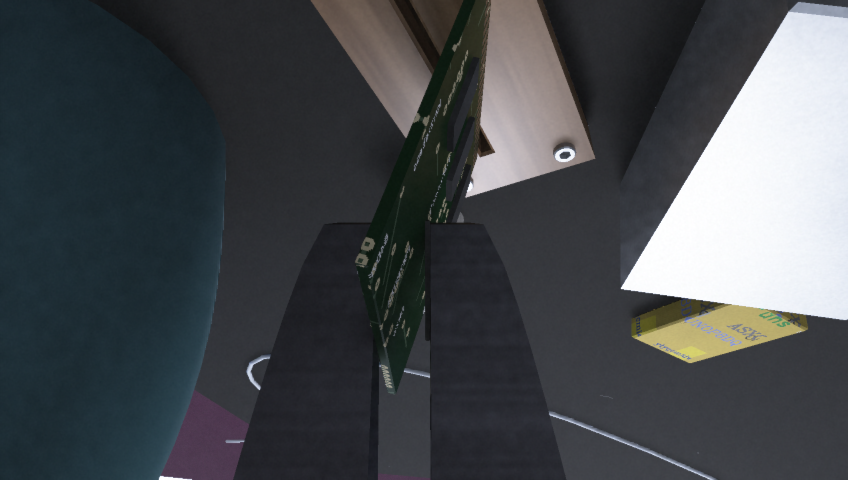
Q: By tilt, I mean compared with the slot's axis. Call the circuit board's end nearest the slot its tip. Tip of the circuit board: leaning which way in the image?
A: Right

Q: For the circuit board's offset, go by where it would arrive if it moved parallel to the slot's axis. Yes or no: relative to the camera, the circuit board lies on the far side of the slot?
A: No

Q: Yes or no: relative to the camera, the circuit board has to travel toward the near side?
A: No

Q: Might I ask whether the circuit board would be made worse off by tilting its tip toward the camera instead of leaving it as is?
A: Yes

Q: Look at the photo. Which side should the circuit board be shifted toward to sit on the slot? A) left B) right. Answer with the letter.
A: A

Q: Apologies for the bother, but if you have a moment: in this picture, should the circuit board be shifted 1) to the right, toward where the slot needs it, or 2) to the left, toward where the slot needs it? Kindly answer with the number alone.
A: 2

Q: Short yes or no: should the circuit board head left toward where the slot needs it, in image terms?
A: Yes

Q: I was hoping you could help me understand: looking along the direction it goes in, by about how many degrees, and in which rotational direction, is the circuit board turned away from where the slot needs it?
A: 25.1° clockwise
